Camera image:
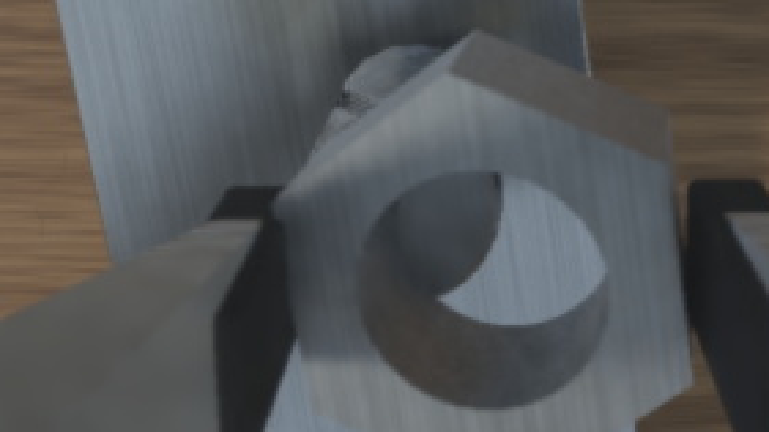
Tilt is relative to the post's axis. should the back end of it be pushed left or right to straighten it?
right
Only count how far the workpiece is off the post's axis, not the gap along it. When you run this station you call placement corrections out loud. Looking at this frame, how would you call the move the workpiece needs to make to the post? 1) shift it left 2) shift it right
1
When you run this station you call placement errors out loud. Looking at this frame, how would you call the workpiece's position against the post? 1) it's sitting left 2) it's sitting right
2
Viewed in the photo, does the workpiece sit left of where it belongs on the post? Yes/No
No
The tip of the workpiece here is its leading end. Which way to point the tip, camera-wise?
Away from the camera.
